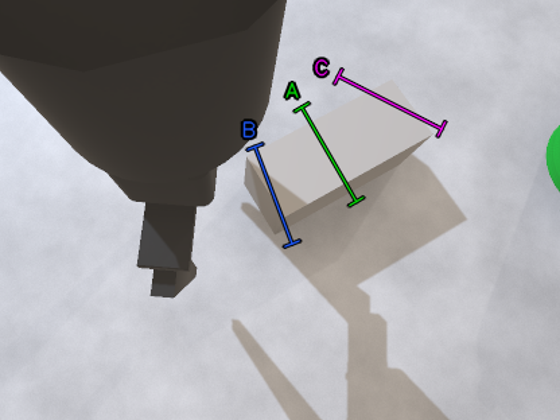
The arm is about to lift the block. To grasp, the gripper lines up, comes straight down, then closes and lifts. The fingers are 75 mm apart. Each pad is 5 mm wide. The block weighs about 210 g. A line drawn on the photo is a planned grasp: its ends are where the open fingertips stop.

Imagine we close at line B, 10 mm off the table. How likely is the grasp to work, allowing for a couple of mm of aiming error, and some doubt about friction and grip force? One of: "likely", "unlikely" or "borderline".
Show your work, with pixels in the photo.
Open fingertips: [255, 146] and [292, 243]
Way in: clear.
The fingers overlap it by 39 mm from their tips.
Width at the pads: 44 mm
Once gripped, the pads press on it about 10° from head-on.
Weight: about 210 g
Center of mass: [330, 161], 42 mm horizontally from the middle of where it's gripped
The pads can hold that.
Answer: likely
